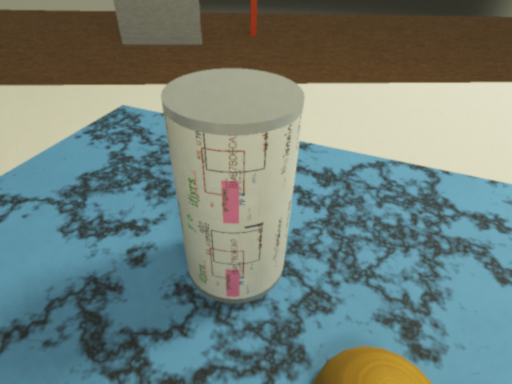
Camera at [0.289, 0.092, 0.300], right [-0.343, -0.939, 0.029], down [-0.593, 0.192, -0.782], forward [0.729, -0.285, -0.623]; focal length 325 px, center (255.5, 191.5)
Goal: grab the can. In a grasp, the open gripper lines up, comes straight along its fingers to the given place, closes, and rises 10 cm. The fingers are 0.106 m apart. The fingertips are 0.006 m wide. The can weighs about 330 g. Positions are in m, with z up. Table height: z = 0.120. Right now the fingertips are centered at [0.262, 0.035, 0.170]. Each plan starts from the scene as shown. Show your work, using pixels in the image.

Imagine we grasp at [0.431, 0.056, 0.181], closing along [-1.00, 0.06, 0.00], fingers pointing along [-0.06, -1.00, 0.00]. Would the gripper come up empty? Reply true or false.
Open fingertips: [208, 149] and [249, 267]
Their height above the table: 0.061 m
Way in: clear.
The fingers overlap it by 0.027 m from their tips.
Width at the pads: 0.064 m
Once gripped, the pads press on it about 10° from head-on.
Weight: about 330 g
Center of mass: [235, 193]
The pads can hold that.
Answer: false

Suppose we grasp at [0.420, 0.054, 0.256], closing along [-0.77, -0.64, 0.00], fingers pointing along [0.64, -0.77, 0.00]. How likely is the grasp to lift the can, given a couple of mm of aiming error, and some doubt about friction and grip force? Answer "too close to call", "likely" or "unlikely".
Open fingertips: [137, 48] and [357, 98]
Their height above the table: 0.136 m
Way in: clear.
Between the pads: nothing. They close 0.011 m to the side of it.
Answer: unlikely

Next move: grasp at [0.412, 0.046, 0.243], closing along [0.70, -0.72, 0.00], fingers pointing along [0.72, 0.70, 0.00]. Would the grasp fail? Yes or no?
Open fingertips: [181, 167] and [298, 70]
Their height above the table: 0.123 m
Way in: clear.
The fingers overlap it by 0.016 m from their tips.
They meet a corner or a slope.
That's too steep for friction to hold.
Answer: Yes

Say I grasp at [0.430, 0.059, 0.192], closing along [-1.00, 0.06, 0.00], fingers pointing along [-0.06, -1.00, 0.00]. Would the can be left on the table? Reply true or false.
Open fingertips: [203, 136] and [244, 254]
Their height above the table: 0.072 m
Way in: clear.
The fingers overlap it by 0.024 m from their tips.
Width at the pads: 0.062 m
Once gripped, the pads press on it about 20° from head-on.
Weight: about 330 g
Center of mass: [235, 193]
The pads can hold that.
Answer: false
